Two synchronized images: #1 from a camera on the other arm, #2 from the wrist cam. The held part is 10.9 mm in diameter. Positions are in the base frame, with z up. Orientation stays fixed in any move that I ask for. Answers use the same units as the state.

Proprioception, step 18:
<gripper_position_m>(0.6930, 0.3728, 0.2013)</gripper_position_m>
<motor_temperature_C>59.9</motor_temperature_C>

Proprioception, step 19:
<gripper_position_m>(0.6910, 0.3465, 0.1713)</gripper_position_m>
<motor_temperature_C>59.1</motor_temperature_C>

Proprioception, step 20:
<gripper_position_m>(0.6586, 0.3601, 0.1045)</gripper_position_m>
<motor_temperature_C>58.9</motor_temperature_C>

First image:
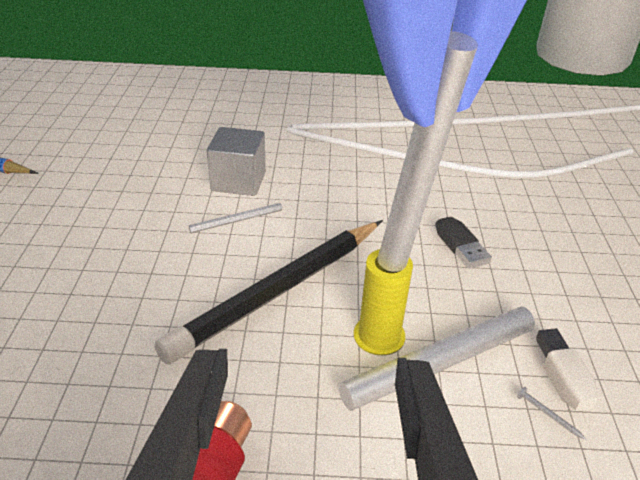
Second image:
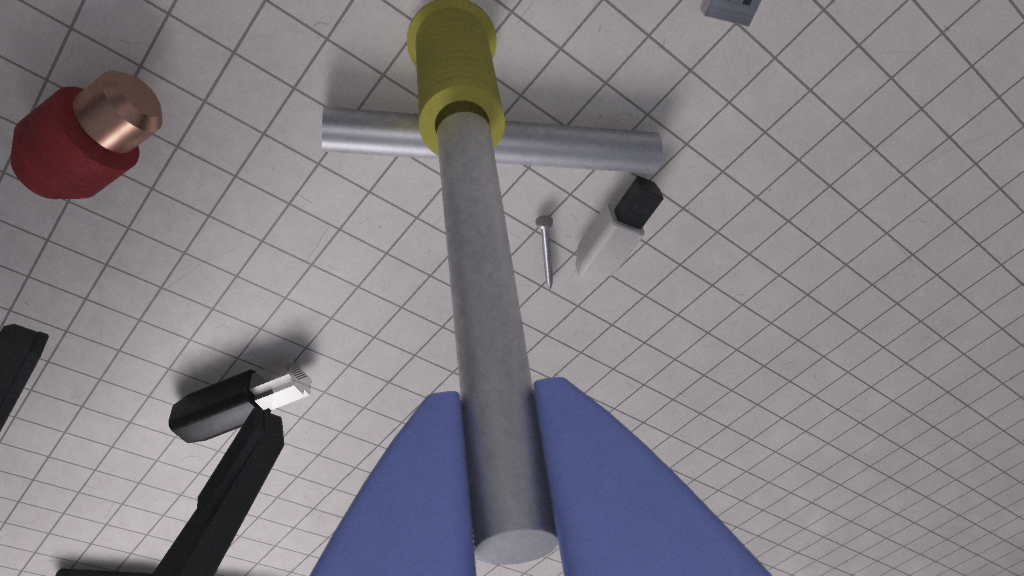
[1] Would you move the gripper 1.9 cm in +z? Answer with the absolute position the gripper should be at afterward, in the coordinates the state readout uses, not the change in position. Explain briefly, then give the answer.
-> Now at (0.6586, 0.3601, 0.1045)
Move by (0.0000, 0.0000, 0.0190)
x: 0.6586 + 0.0000 = 0.6586
y: 0.3601 + 0.0000 = 0.3601
z: 0.1045 + 0.0190 = 0.1235
Final answer: (0.6586, 0.3601, 0.1235)
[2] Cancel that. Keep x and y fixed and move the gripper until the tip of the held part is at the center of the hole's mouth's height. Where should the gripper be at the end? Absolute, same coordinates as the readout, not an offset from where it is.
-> (0.6586, 0.3601, 0.1026)
